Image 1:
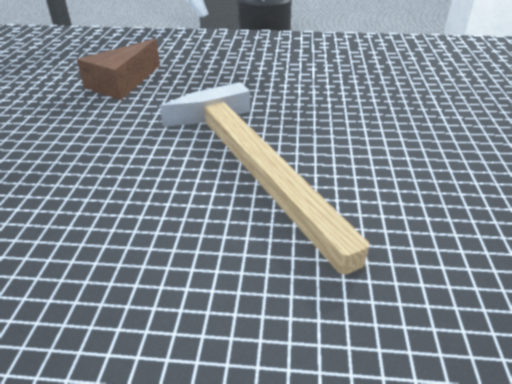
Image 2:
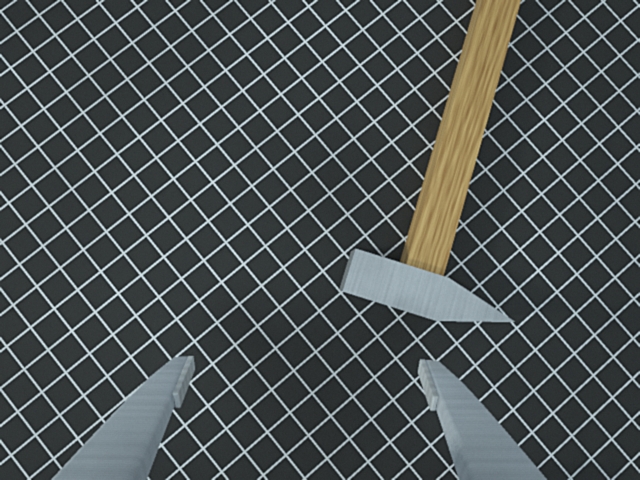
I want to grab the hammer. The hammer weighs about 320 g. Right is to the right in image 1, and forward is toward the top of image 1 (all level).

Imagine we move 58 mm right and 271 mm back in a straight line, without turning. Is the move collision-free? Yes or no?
Yes
